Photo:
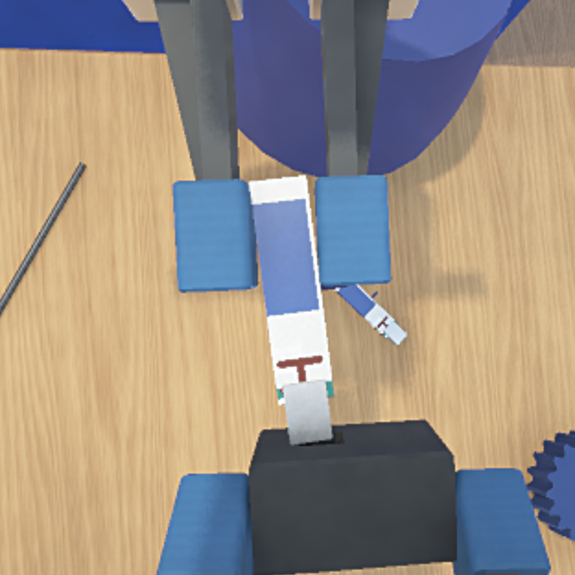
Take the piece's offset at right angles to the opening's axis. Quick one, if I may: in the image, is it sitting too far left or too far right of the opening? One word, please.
left
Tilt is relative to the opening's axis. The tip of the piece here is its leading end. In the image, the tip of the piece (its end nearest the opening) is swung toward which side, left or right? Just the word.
right
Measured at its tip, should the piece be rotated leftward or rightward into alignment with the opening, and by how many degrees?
Leftward, 5°
